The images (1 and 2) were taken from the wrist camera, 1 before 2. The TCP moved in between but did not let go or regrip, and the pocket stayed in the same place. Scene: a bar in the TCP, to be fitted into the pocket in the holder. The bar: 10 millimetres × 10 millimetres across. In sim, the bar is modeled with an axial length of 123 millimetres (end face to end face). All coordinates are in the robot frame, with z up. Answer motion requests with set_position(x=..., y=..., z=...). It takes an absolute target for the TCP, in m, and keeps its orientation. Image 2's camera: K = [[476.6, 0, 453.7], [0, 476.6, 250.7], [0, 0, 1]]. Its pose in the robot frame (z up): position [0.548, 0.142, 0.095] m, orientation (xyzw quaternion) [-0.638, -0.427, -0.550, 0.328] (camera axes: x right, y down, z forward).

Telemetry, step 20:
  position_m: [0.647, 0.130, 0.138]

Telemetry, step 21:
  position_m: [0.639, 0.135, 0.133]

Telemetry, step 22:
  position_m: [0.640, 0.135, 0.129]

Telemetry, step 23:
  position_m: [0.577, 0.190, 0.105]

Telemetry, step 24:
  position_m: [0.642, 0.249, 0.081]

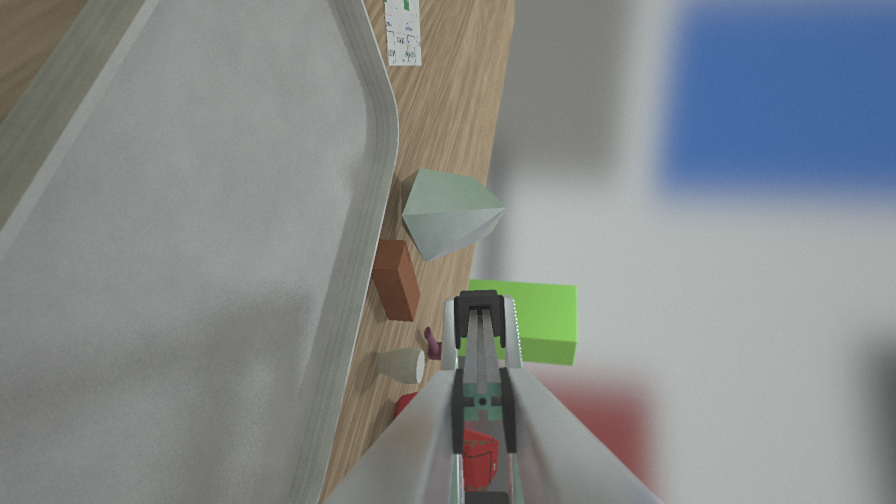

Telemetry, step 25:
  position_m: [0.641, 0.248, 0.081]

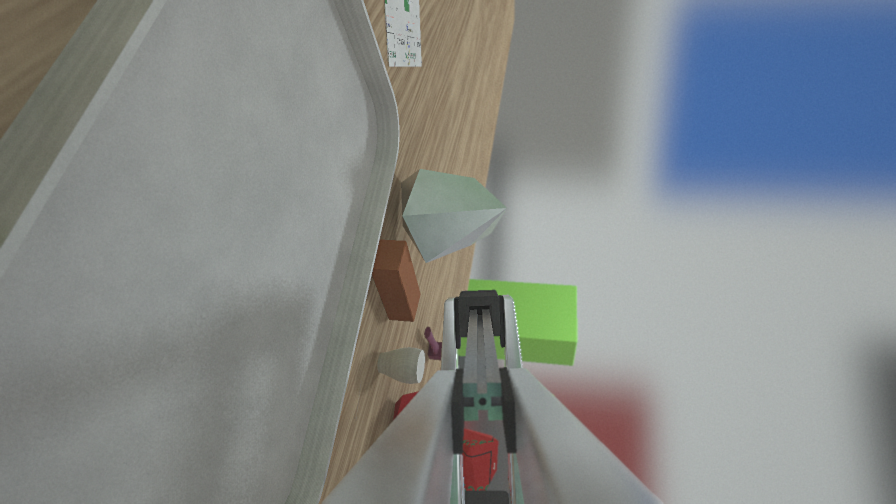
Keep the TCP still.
set_position(x=0.641, y=0.248, z=0.081)
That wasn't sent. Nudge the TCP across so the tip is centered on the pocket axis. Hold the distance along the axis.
set_position(x=0.641, y=0.248, z=0.081)
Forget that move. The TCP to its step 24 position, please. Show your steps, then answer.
Now at [0.641, 0.248, 0.081]
Move by [0.001, 0.001, 0.000]
x: 0.641 + 0.001 = 0.642
y: 0.248 + 0.001 = 0.249
z: 0.081 + 0.000 = 0.081
Final answer: set_position(x=0.642, y=0.249, z=0.081)
